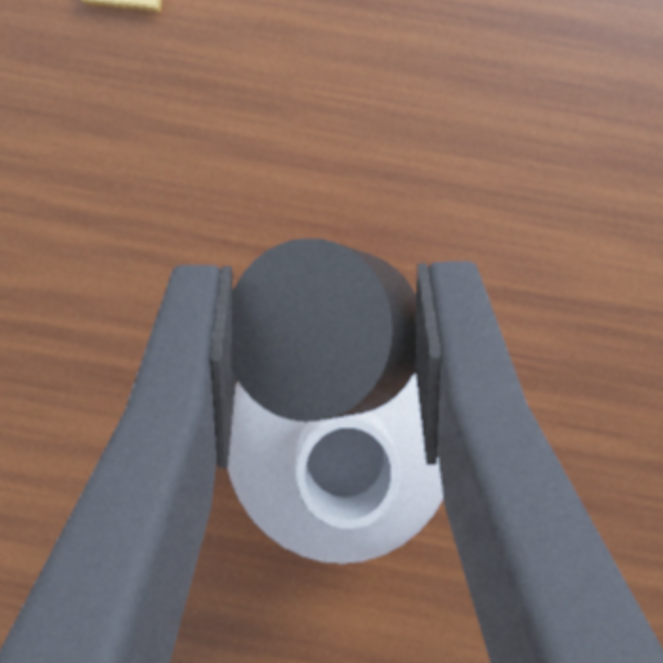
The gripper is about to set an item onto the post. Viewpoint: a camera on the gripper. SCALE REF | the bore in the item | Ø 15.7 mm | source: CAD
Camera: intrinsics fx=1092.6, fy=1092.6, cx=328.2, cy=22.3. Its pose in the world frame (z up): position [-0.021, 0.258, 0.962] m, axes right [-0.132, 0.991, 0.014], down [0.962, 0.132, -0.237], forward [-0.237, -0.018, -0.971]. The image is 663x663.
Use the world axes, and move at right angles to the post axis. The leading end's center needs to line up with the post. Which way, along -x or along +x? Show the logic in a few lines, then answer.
Move right ≈ 0.7 mm, along [-0.13, 0.99, 0.00]
Move toward the bottom of the picture ≈ 19.8 mm, along [0.99, 0.13, 0.00]
x: 0.7 × -0.13 + 19.8 × 0.99 = 19.5 mm
Final answer: +x

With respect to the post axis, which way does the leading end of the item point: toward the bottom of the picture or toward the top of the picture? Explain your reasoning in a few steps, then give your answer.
Leading end at (347, 331)
10 mm back along its center line: (322, 329)
If it were straight, that would be at (350, 334)
The difference has a component of 5.2 px toward the top of the picture
At about 9.09 px/mm, that's 5.2 / 9.09 = 0.6 mm
Its tail end leans asin(0.6 / 10) = 3° that way, so its leading end points toward the bottom of the picture
Final answer: down

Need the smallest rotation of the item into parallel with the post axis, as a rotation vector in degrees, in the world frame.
[-19, 1, 0]

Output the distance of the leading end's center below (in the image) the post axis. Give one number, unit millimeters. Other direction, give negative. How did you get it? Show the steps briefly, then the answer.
Leading end at (347, 331), post at (348, 473)
Gap along the axis ≈ 23.4 mm
Pushed straight on, it lands at (342, 325)
Its miss has a component of 147.7 px toward the top of the picture
Scale that way ≈ 7.44 px/mm
Offset = 147.7 / 7.44 = 19.9 mm
Final answer: -19.9

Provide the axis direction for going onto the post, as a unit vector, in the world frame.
[0.00, 0.00, -1.00]

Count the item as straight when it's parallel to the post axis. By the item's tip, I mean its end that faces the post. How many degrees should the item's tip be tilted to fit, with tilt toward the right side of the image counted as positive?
-19°

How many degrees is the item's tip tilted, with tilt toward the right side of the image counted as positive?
19°

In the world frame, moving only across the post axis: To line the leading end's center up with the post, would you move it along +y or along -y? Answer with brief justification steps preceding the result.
Move right ≈ 0.7 mm, along [-0.13, 0.99, 0.00]
Move toward the bottom of the picture ≈ 19.8 mm, along [0.99, 0.13, 0.00]
y: 0.7 × 0.99 + 19.8 × 0.13 = 3.3 mm
Final answer: +y
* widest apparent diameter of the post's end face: 113 px
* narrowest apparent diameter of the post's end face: 105 px
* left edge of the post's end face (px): (295, 473)
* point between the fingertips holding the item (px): (325, 316)
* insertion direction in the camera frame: [-0.01, 0.24, 0.97]
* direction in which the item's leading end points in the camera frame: [0.30, 0.28, 0.91]
